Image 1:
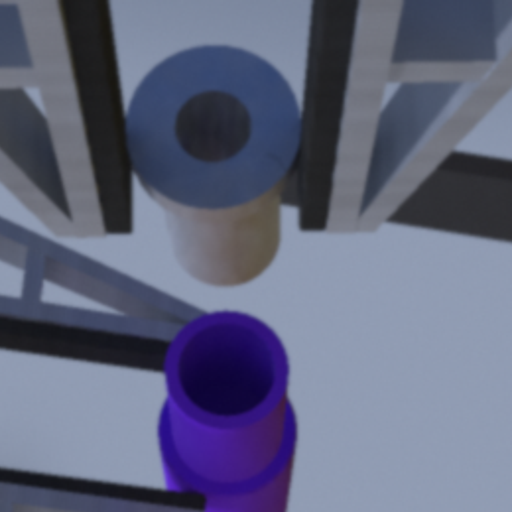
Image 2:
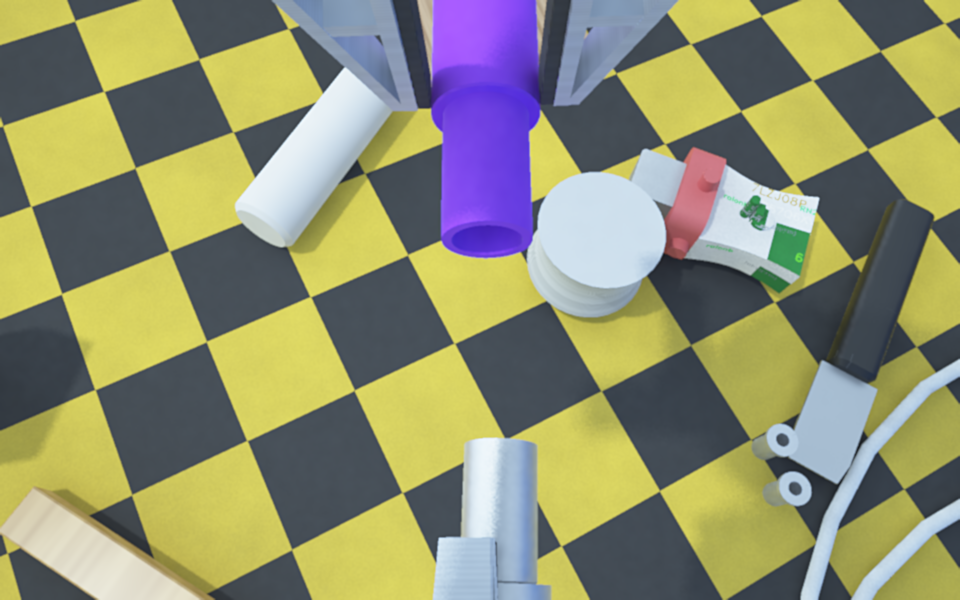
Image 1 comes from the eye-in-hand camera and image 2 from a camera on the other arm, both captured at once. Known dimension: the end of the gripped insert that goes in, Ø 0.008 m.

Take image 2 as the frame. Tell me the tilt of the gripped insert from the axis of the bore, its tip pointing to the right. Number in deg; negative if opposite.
2
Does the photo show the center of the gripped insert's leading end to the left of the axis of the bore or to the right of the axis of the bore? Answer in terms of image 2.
Right
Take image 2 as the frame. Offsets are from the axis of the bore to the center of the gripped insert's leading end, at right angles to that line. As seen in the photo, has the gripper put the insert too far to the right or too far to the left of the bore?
It has put it too far to the right.
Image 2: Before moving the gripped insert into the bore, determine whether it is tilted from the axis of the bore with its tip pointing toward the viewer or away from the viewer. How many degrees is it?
Away, 2°
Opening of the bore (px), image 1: [226, 369]
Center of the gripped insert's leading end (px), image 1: [225, 234]
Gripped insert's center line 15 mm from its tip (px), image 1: [214, 135]
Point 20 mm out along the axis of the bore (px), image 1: [225, 277]
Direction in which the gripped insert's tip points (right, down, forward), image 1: [0.03, 0.17, 0.99]
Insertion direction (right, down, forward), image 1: [-0.02, 0.20, 0.98]
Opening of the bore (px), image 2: [487, 240]
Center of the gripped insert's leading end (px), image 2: [501, 445]
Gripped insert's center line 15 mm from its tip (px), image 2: [498, 592]
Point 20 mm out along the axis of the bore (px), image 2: [488, 404]
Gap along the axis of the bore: 24.6 mm
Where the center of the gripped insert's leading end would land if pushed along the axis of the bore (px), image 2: [497, 239]
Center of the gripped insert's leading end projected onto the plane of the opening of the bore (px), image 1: [226, 355]
